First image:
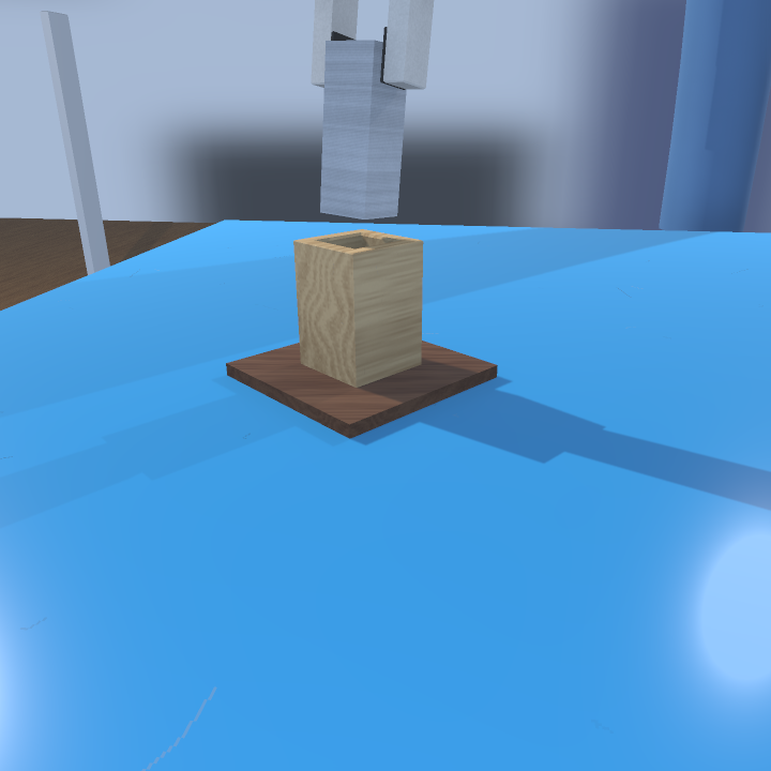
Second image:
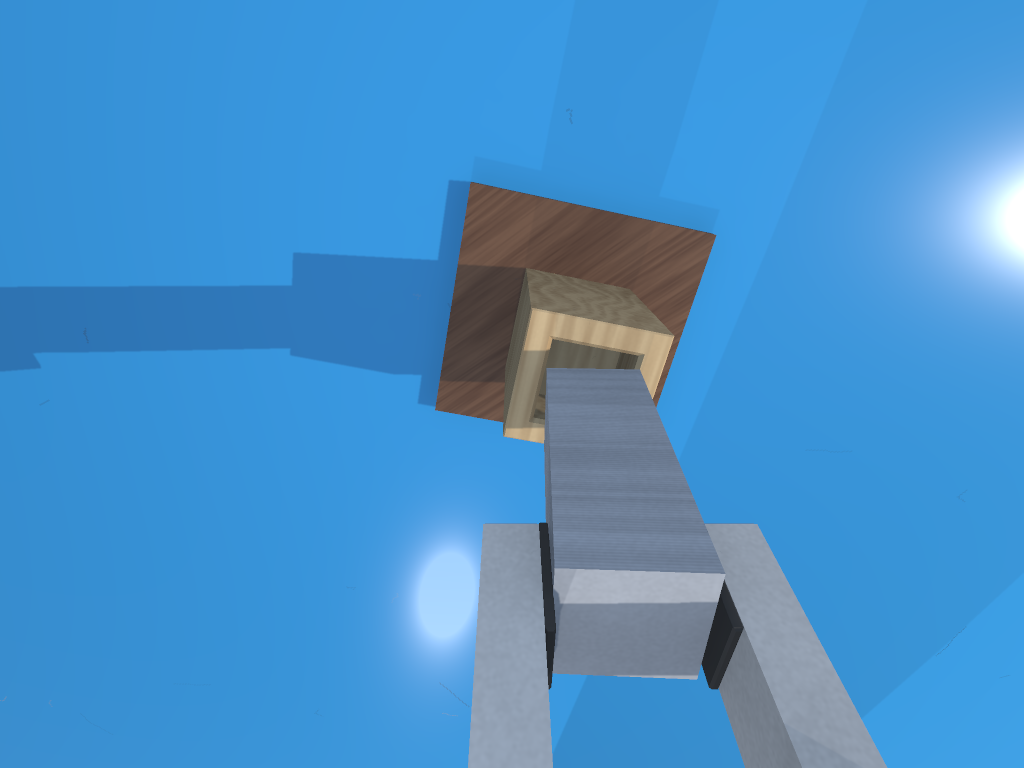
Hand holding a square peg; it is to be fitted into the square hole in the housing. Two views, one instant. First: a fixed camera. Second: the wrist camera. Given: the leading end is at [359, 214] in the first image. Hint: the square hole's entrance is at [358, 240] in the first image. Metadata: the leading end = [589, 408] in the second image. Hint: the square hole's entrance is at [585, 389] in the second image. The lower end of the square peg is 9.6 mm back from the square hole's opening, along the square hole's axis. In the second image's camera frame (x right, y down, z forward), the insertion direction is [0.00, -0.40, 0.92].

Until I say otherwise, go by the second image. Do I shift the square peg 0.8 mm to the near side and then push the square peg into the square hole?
No. Swing the square peg's tail end 3.6° right and 3.0° to the near side, pivoting on its leading end. Roll it 11.3° clockwise, as seen from its tail end. Then make that move, and guide it straight in.
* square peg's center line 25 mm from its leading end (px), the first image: [362, 144]
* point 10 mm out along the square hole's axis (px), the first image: [357, 213]
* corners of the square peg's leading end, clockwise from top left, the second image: [546, 367], [639, 369], [630, 446], [544, 444]
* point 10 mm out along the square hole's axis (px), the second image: [590, 406]
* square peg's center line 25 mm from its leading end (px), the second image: [602, 474]
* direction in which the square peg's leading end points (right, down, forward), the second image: [0.04, -0.46, 0.89]
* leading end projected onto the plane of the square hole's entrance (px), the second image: [584, 392]
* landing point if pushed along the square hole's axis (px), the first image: [359, 239]
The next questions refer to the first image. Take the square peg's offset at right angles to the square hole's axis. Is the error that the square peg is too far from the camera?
Yes
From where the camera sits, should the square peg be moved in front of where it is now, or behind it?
in front
